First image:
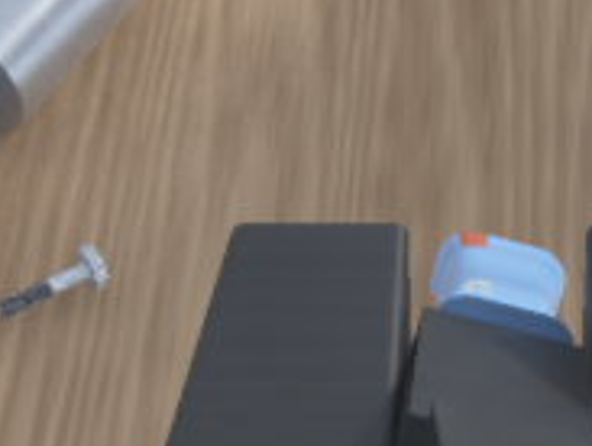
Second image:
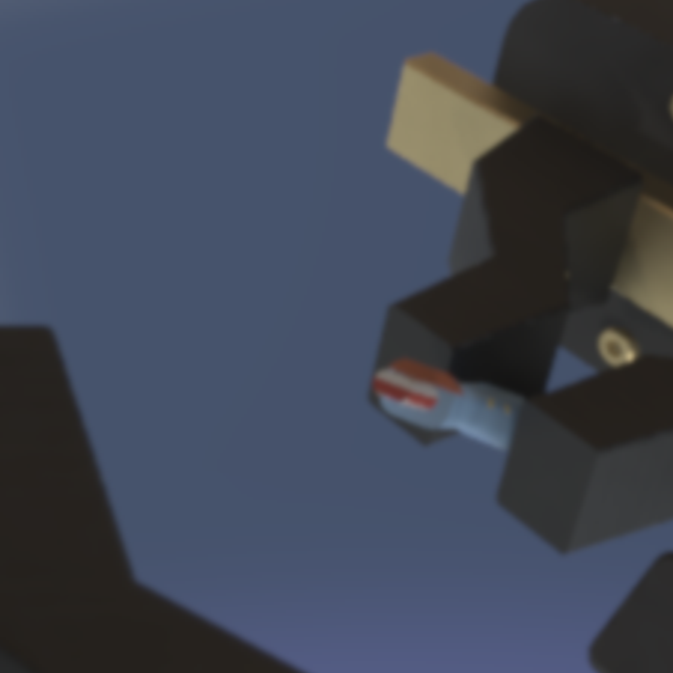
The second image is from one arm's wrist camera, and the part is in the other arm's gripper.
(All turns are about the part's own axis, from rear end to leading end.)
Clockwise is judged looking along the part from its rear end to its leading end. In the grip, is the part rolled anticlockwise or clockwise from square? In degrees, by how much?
Clockwise, 15°

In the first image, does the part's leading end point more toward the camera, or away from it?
Away
